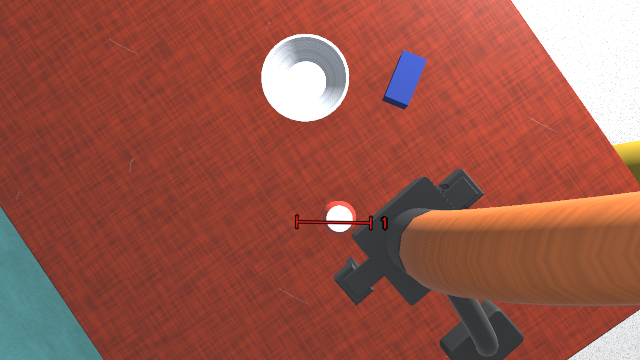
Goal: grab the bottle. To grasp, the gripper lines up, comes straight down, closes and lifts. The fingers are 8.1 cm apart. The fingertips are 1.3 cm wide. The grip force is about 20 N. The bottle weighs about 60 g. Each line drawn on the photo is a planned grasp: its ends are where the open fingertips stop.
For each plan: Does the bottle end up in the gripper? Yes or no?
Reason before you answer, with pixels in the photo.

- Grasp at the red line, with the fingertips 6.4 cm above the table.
Open fingertips: (296, 221) and (370, 223)
Way in: clear.
The fingers overlap it by 2.0 cm from their tips.
Width at the pads: 3.1 cm
Once gripped, the pads press on it about 25° from head-on.
Weight: about 60 g
Center of mass: (338, 217), 0.5 cm horizontally from the middle of where it's gripped
The pads can hold that.
Answer: Yes
